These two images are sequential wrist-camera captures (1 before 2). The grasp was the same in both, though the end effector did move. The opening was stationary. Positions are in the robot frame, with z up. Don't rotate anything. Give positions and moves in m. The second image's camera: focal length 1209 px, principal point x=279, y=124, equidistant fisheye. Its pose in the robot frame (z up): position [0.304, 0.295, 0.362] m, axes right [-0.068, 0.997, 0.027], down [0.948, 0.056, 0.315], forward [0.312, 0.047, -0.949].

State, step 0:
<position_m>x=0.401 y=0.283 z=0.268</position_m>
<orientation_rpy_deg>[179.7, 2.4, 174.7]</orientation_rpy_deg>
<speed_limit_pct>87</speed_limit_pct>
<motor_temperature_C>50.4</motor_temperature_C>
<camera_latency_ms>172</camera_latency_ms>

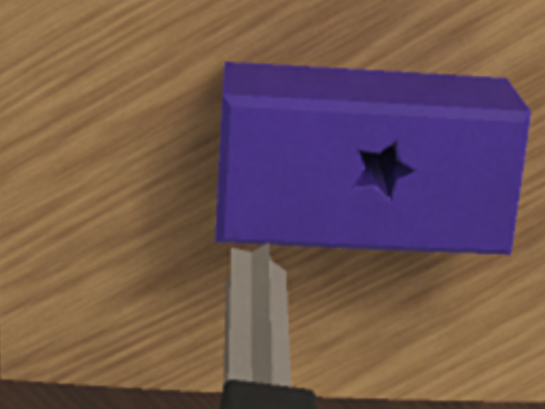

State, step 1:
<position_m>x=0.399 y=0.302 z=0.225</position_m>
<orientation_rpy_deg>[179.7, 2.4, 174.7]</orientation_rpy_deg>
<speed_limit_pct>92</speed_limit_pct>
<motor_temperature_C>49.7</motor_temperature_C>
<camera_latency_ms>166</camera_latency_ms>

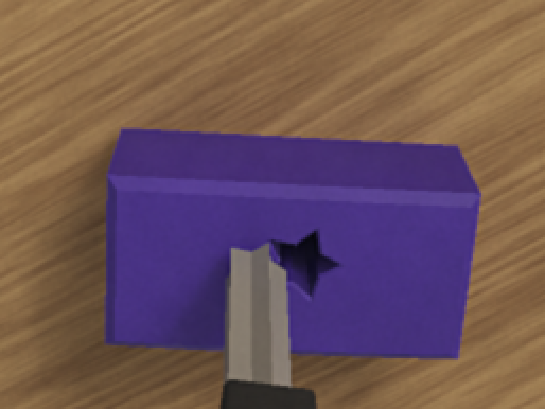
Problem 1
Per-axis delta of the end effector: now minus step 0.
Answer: x=-0.002 y=0.019 z=-0.043
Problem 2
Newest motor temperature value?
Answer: 49.7 C
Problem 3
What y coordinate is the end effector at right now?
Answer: 0.302 m
